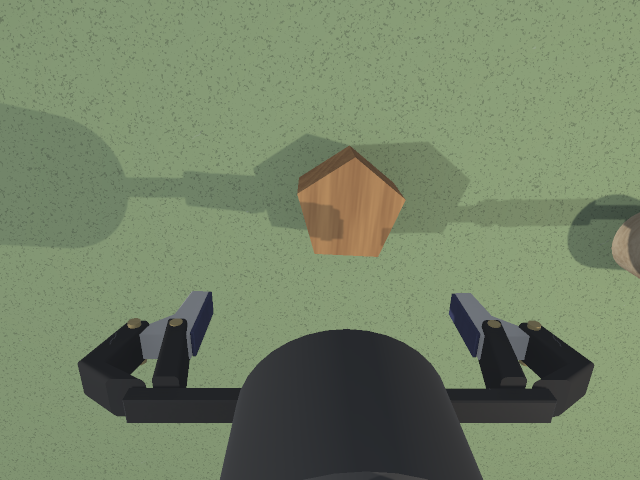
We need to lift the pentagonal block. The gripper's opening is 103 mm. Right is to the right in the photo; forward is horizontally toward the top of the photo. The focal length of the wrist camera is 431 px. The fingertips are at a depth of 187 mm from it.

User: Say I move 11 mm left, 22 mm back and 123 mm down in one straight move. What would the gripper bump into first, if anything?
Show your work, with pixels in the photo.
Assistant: Path of the gripper's tip: (332, 302) to (308, 242)
Height above the table: 111 mm to -13 mm
After 114 mm, a finger hits the table at (384, 253).
Answer: The table

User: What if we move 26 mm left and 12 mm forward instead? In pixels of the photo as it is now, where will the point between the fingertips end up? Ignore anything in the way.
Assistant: (272, 278)

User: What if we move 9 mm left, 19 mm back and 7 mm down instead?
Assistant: (312, 330)

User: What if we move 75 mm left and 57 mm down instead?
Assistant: (192, 251)

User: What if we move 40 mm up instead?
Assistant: (337, 361)
